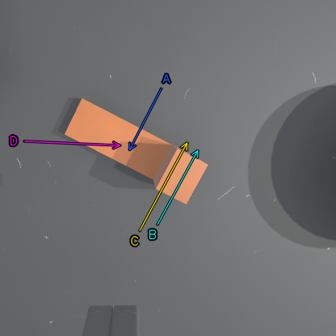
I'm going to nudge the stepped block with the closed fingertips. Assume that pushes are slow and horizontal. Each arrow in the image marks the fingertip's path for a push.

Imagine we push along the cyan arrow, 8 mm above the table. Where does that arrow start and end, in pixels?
From (157, 224) to (197, 150)

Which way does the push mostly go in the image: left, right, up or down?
up

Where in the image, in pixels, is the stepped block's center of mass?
(150, 156)

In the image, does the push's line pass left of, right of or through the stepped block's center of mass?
Right of it

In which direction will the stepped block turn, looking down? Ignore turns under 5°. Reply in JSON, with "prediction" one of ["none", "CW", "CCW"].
{"prediction": "CCW"}
